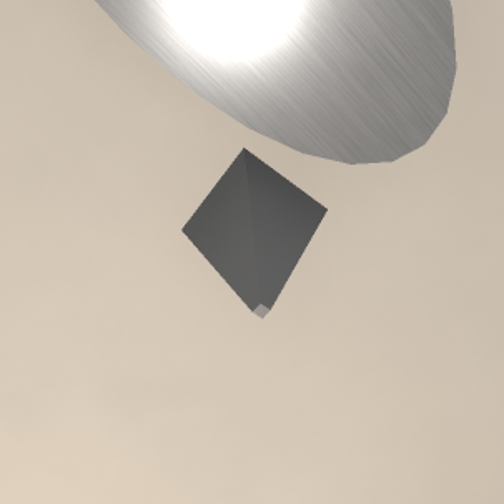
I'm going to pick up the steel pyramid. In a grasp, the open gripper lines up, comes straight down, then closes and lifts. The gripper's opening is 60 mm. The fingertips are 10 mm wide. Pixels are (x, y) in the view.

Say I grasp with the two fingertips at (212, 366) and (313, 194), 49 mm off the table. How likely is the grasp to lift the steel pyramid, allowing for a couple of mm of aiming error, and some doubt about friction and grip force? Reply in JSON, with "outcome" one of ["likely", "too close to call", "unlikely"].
{"outcome": "likely"}
